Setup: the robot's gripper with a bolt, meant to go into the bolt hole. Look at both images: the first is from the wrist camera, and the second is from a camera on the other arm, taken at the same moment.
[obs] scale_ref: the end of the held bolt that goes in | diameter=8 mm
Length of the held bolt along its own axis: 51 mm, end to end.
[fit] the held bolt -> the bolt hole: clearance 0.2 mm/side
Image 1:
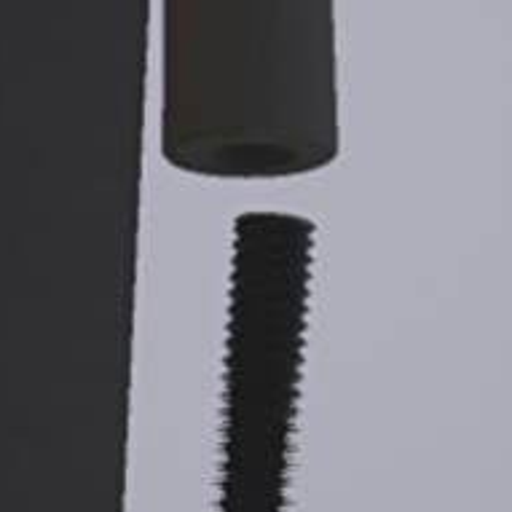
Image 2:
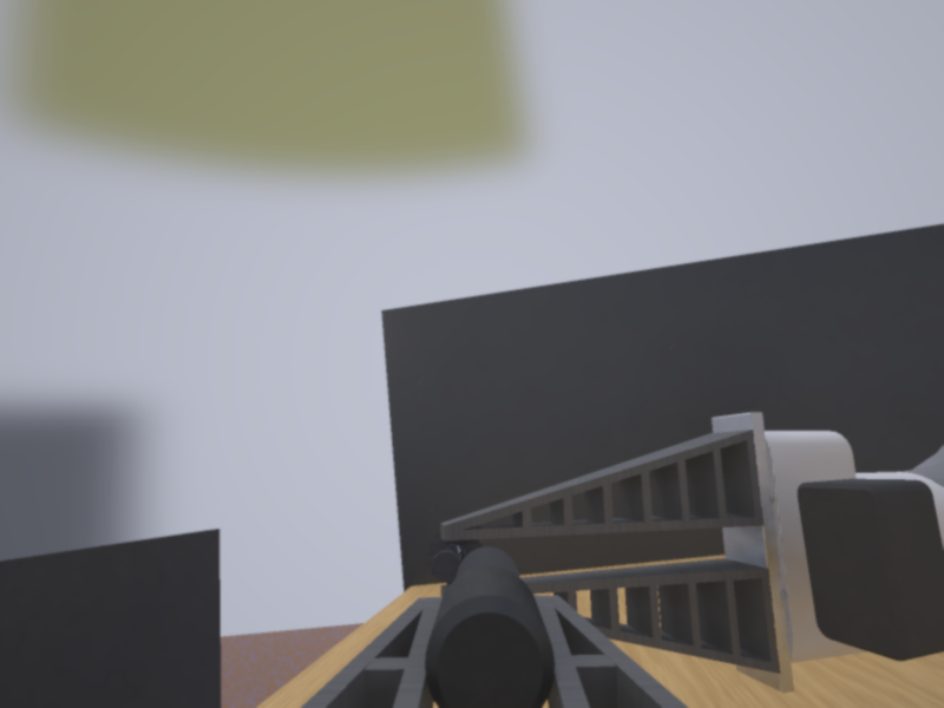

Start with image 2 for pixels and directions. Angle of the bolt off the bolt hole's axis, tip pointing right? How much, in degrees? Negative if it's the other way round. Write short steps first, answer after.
Tip at [446, 566]
50 mm back along its center line: [455, 554]
If it were straight, that would be at [456, 539]
The difference has a component of 0.9 px left
At about 2.92 px/mm, that's 0.9 / 2.92 = 0.3 mm
Its back end leans asin(0.3 / 50) = 0° that way
So: 0
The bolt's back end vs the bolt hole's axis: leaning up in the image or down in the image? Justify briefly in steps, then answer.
Tip at [446, 566]
50 mm back along its center line: [455, 554]
If it were straight, that would be at [456, 539]
The difference has a component of 15.2 px down in the image
At about 3.05 px/mm, that's 15.2 / 3.05 = 5.0 mm
Its back end leans asin(5.0 / 50) = 6° that way, so its tip points up in the image
So: Down
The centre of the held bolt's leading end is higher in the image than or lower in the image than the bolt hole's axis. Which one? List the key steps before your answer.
Tip at [446, 566], bolt hole at [487, 579]
Gap along the axis ≈ 3.2 mm
Pushed straight in, it lands at [445, 568]
Its miss has a component of 10.4 px up in the image
Scale that way ≈ 4.28 px/mm
Offset = 10.4 / 4.28 = 2.4 mm
So: Higher
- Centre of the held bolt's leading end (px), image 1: [275, 220]
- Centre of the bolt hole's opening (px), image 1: [249, 157]
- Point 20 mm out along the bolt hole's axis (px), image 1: [253, 394]
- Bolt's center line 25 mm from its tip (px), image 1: [252, 500]
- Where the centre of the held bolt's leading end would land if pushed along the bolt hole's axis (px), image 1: [274, 187]
